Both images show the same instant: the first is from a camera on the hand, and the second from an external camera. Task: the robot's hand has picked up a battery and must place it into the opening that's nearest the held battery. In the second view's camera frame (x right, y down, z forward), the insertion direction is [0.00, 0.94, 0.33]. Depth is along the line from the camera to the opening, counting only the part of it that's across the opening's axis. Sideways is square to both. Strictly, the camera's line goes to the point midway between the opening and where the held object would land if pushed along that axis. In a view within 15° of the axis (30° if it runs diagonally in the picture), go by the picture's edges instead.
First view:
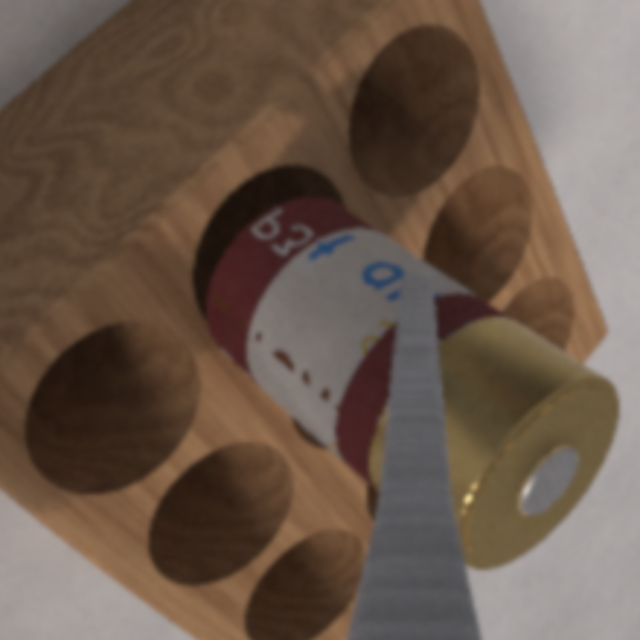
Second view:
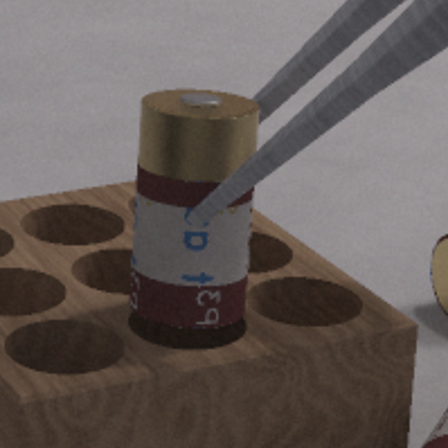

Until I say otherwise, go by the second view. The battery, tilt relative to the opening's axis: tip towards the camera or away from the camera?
Towards

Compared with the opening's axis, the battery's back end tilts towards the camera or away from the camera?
Away

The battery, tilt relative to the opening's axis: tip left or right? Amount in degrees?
Left, 1 deg

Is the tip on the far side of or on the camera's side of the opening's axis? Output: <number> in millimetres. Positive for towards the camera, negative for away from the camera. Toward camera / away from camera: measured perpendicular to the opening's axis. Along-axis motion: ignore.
-4

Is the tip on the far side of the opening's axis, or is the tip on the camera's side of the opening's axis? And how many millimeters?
Far side, 4 mm

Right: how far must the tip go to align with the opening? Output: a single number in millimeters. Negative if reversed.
0

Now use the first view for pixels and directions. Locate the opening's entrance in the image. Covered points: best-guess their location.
(274, 256)

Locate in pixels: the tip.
(285, 281)

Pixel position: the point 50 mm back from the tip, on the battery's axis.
(489, 438)

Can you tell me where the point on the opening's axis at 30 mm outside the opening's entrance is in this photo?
(390, 325)

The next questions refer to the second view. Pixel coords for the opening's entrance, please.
(187, 323)

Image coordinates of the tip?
(187, 308)

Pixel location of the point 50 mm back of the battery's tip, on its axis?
(197, 140)

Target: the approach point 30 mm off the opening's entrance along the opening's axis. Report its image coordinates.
(191, 226)

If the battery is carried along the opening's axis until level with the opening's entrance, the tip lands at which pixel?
(186, 316)

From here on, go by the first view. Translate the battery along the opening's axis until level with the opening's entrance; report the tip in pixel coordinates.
(276, 276)

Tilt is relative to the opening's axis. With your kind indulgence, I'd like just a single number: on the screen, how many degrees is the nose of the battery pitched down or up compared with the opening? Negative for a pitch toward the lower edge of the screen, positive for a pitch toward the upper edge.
+5°

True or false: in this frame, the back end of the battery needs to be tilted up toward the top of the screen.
True
